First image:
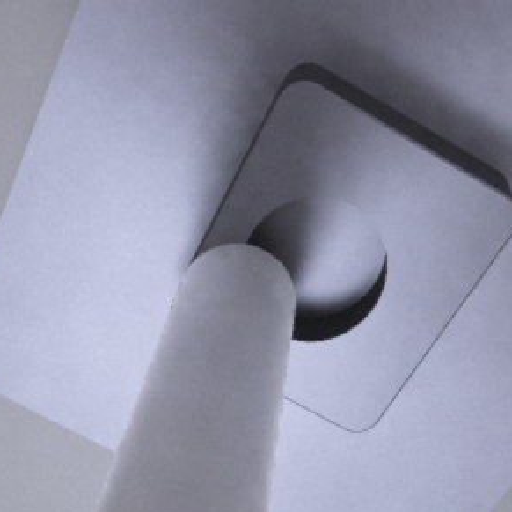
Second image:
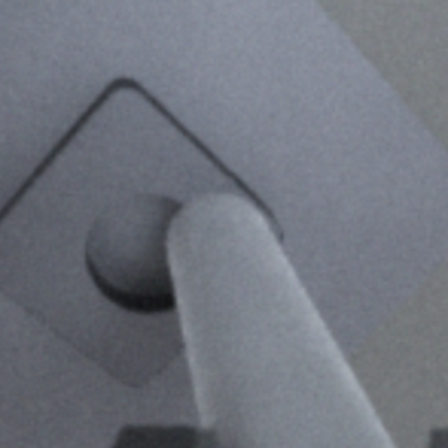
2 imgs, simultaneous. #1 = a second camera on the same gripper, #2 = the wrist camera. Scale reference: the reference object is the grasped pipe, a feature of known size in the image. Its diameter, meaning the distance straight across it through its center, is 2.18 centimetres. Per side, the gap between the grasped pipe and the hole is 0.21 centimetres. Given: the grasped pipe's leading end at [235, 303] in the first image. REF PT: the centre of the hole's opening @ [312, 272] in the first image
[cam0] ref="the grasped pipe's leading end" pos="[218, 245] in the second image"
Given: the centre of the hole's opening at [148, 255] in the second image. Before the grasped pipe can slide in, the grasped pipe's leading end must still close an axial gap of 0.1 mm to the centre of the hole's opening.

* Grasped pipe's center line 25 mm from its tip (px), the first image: [221, 360]
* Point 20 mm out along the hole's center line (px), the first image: [308, 315]
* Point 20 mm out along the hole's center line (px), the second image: [152, 285]
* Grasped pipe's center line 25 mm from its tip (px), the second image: [232, 282]
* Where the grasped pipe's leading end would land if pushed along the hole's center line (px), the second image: [218, 244]
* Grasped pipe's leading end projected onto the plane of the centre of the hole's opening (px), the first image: [235, 303]

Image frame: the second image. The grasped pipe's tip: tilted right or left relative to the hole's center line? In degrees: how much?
0°
